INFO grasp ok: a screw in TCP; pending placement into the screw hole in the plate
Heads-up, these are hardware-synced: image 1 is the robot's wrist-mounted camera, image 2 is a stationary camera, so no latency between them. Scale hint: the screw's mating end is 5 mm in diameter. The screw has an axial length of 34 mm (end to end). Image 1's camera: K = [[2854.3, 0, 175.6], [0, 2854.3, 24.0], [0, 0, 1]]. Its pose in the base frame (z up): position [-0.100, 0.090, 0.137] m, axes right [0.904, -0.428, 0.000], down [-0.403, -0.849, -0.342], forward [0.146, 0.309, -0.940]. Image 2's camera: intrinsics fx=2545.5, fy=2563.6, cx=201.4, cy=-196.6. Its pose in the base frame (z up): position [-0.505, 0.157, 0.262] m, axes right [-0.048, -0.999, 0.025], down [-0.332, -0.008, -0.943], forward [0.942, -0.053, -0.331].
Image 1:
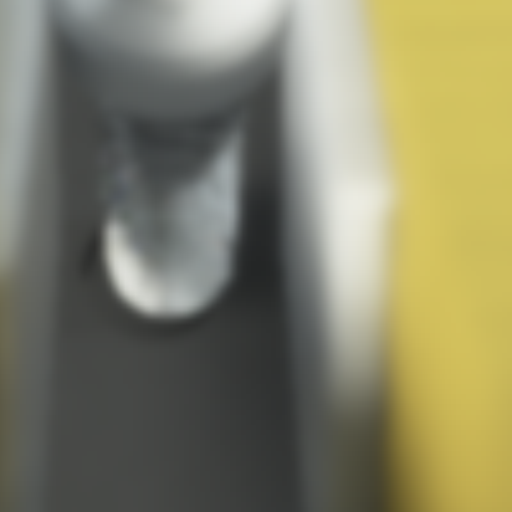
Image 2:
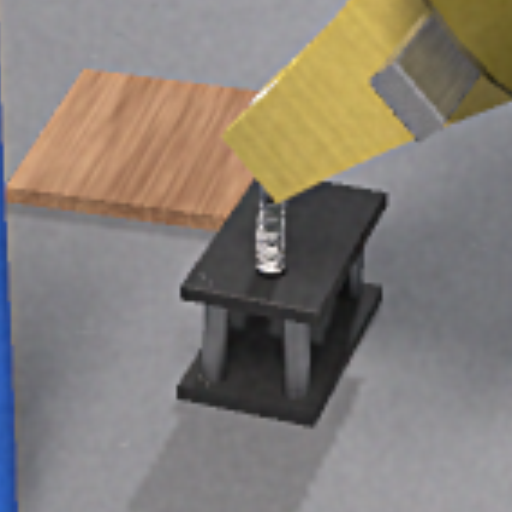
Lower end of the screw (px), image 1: (171, 258)
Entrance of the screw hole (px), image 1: (154, 270)
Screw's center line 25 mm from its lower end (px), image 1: (169, 55)
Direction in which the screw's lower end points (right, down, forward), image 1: [0.00, 0.34, 0.94]
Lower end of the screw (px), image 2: (270, 267)
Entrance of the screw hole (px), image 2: (271, 270)
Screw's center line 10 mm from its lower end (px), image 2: (271, 218)
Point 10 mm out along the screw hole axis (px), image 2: (273, 221)
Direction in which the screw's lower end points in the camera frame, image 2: [-0.03, 0.94, 0.33]
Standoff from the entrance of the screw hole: 0.2 mm
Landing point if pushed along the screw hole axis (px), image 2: (270, 267)
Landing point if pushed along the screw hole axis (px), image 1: (171, 259)
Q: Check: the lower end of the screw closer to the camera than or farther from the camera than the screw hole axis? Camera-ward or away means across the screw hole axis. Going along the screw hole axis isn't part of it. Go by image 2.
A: Farther
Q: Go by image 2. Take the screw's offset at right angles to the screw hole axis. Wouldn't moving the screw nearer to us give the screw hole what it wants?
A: Yes
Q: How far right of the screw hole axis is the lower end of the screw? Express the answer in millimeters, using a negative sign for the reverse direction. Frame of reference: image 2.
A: -0.2
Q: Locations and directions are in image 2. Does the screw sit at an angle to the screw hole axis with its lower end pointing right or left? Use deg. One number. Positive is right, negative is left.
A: 0
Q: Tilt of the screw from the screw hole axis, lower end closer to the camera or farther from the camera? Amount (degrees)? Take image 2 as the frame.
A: 0 degrees
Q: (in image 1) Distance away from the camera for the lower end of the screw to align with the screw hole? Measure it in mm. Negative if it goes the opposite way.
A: -0.5
